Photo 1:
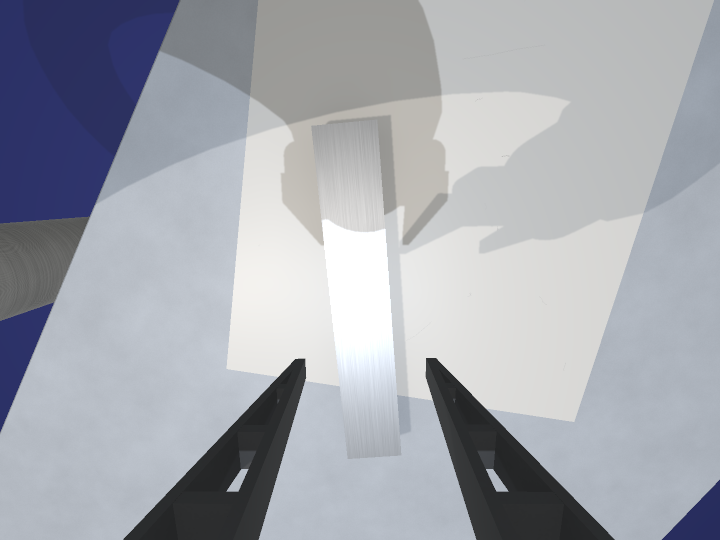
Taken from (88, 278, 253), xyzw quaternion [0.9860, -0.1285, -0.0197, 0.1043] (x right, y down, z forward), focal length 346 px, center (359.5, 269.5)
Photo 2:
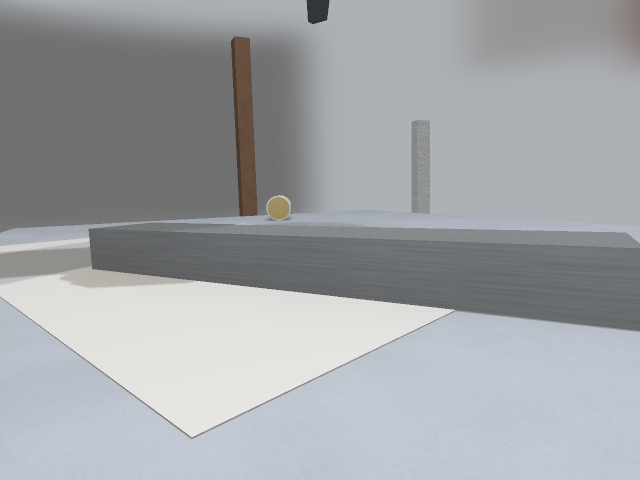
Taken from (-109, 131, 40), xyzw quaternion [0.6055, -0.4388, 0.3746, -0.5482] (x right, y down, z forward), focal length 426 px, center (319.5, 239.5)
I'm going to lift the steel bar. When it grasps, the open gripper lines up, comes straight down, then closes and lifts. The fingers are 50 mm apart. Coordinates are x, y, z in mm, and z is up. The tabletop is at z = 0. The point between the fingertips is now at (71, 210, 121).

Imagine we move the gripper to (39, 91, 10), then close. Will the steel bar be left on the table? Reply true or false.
true

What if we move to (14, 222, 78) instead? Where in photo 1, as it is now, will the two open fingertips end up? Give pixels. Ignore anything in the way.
(211, 333) and (303, 333)

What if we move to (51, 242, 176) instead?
(153, 377) and (355, 376)

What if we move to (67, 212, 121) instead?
(295, 366) and (415, 365)

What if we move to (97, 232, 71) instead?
(355, 274) and (448, 273)

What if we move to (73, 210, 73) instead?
(323, 324) and (413, 323)

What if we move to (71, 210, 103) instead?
(312, 349) and (419, 348)

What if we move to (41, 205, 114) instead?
(246, 385) and (358, 385)
